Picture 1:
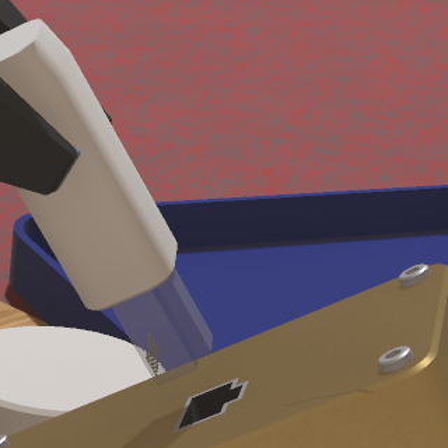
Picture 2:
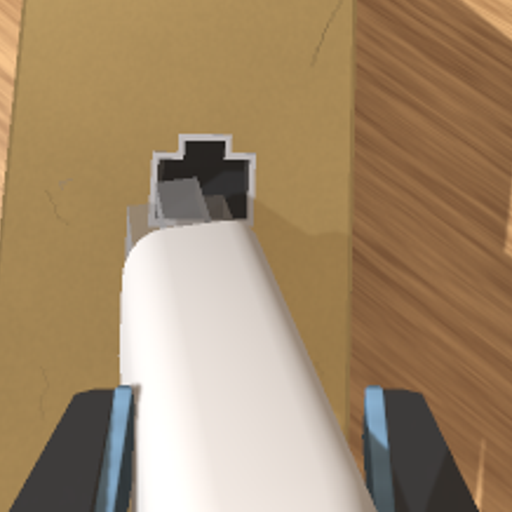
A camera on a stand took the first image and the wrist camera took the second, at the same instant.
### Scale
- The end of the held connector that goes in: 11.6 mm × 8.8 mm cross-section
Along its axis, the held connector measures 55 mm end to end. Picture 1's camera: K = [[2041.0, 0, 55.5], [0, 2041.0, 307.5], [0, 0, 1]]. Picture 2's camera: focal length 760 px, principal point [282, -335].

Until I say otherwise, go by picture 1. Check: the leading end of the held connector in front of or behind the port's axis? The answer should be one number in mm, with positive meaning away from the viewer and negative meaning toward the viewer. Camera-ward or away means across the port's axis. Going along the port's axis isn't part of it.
3.3

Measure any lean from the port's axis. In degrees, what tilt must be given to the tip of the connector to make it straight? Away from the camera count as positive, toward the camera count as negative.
-10°

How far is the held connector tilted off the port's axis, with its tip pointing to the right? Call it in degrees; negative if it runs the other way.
2

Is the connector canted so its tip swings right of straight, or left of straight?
Right
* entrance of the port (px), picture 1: [206, 405]
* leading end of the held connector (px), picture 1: [179, 358]
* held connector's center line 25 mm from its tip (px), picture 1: [101, 222]
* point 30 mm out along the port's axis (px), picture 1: [114, 228]
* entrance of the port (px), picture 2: [202, 189]
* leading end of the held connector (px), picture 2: [174, 229]
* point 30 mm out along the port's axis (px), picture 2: [191, 342]
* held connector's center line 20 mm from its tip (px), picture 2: [199, 332]
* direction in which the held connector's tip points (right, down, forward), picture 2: [-0.25, 0.21, 0.95]
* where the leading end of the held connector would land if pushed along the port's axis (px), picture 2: [178, 200]
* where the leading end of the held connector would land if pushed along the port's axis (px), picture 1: [201, 400]
